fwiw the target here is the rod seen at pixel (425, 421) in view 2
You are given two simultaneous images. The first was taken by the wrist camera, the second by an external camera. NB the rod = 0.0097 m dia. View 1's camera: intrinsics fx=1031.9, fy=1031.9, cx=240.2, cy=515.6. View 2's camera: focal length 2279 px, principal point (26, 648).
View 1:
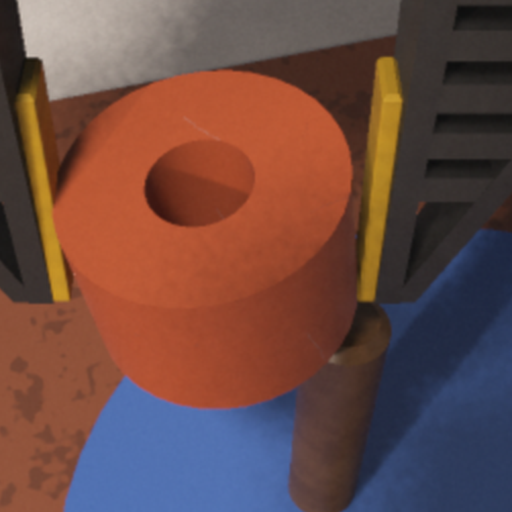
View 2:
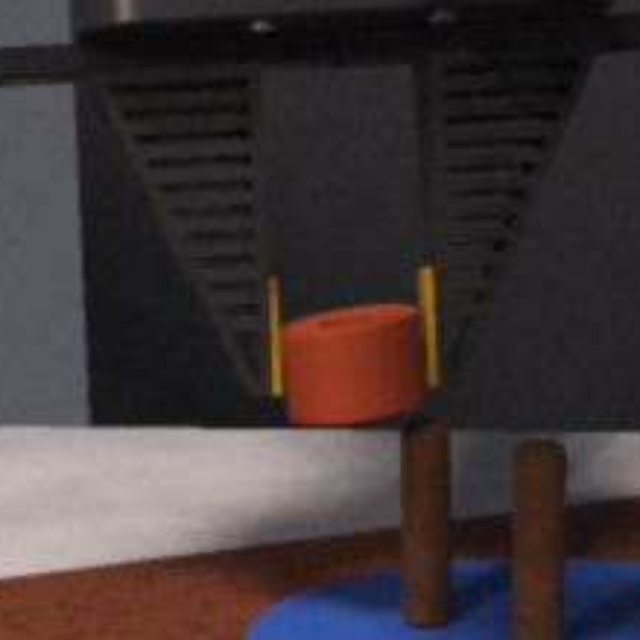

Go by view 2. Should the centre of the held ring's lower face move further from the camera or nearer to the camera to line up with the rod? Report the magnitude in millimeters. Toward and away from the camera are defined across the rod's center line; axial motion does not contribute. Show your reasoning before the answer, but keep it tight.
View 2: bottom at (358, 407), rod at (425, 421)
View 1: bottom at (226, 297), rod at (348, 320)
Let g be the gap along the axis, d the offset away from view 2's camera, and s the offset to the right in view 2
s ≈ -13.0 mm
In view 2 it looks 3.0 mm out along the axis: 0.98 g + 0.19 d = 3.0
In view 1 it looks 0.5 mm out along the axis: 0.59 g + 0.81 d - 0.02 s = 0.5
Solving: g = 3.5 mm, d = -2.3 mm
So: Further, 2.3 mm

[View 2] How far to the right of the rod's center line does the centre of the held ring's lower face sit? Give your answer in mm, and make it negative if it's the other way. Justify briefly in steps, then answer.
Bottom at (358, 407), rod at (425, 421)
Gap along the axis ≈ 3.5 mm
Pushed straight on, it lands at (358, 425)
Its miss has a component of 66.7 px to the left
Scale that way ≈ 5.15 px/mm
Offset = 66.7 / 5.15 = 13.0 mm
So: -13.0

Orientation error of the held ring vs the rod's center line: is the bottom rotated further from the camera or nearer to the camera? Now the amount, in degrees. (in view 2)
Further, 2 degrees

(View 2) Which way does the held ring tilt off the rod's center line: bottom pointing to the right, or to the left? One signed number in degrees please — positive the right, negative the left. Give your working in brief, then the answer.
Bottom at (358, 407)
10 mm back along its center line: (351, 357)
If it were straight, that would be at (358, 356)
The difference has a component of 6.7 px to the left
At about 5.18 px/mm, that's 6.7 / 5.18 = 1.3 mm
Its top leans asin(1.3 / 10) = 7° that way, so its bottom points to the right
So: +7
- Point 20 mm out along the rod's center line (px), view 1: (369, 190)
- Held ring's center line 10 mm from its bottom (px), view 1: (211, 235)
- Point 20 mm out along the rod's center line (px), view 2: (425, 319)
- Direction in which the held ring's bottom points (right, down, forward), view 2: [0.18, 0.94, 0.28]
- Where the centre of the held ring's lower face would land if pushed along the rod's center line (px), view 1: (227, 317)

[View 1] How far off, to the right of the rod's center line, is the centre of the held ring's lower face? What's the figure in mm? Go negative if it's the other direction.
-13.1

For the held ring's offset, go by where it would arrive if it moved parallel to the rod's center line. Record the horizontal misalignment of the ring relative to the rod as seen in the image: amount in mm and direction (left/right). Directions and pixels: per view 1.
13.1 mm left
